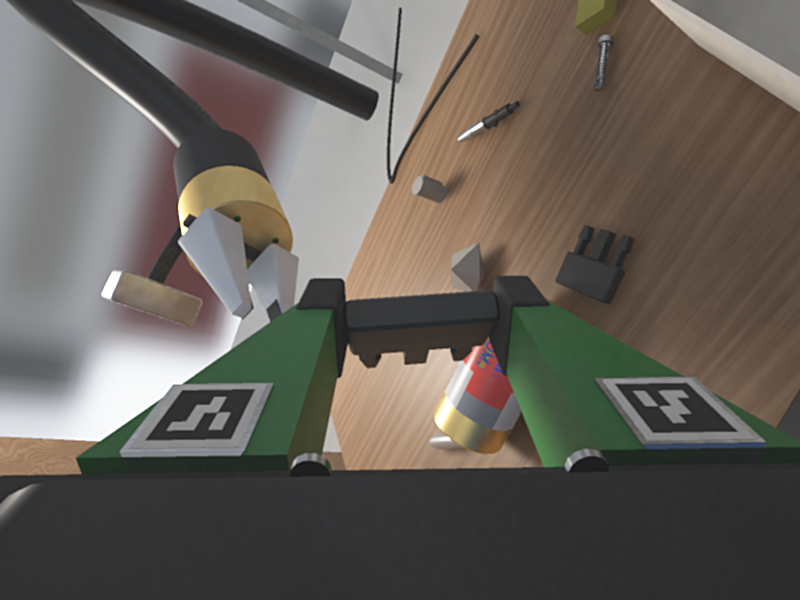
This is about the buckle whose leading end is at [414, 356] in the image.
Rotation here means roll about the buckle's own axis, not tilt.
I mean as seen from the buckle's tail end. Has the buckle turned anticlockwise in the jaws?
Yes
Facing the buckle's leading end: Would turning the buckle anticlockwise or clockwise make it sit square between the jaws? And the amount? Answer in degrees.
Anticlockwise, 4.1 degrees
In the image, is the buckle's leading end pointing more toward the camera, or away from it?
Away
